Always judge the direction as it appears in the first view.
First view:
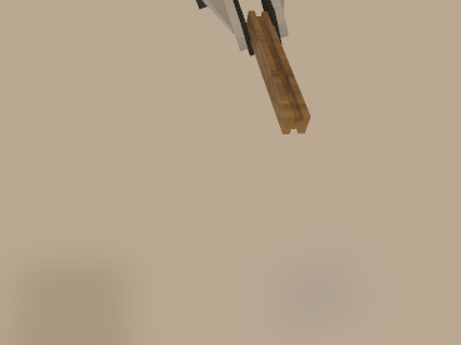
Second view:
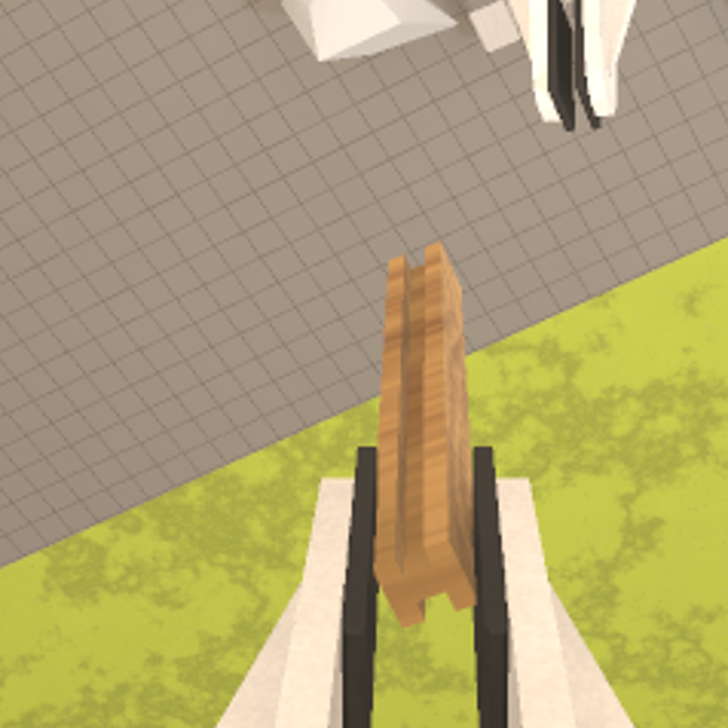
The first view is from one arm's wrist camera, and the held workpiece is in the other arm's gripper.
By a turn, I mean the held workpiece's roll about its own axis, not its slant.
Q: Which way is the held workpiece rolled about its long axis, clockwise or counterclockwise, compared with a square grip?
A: Clockwise

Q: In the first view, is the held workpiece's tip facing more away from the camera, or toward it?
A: Toward

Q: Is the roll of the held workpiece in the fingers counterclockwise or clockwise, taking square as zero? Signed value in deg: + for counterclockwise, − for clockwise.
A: -22
